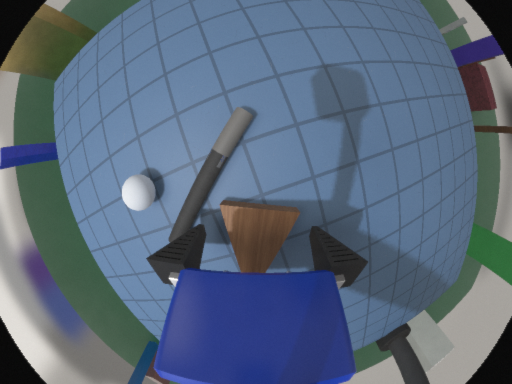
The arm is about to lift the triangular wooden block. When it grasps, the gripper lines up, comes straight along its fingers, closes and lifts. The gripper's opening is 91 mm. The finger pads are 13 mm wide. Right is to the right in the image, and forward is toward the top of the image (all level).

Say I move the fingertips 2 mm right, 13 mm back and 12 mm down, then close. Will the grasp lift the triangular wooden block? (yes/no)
yes

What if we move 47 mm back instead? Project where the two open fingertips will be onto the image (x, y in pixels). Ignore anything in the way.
(210, 272) and (304, 273)
